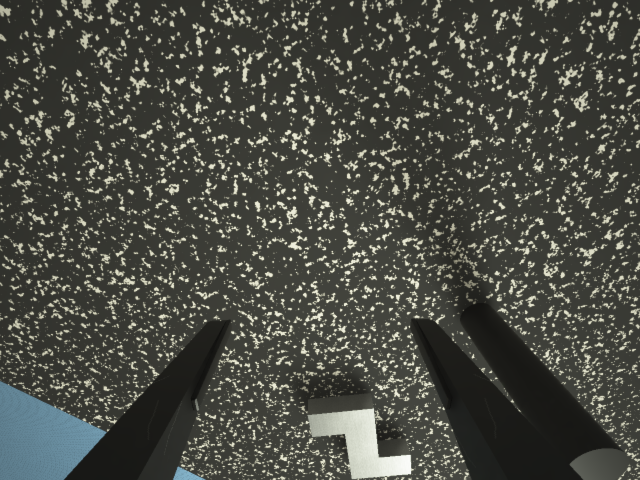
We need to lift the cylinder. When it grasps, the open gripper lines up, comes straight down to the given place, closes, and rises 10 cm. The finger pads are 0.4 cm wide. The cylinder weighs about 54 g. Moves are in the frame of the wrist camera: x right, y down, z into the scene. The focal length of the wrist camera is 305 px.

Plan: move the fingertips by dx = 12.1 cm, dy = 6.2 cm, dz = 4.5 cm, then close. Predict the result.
It's held firmly, and lifts cleanly.

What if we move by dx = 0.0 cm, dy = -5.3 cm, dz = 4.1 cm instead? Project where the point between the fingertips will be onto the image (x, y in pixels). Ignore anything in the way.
[320, 192]

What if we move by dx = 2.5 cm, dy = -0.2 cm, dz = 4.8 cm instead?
[369, 294]
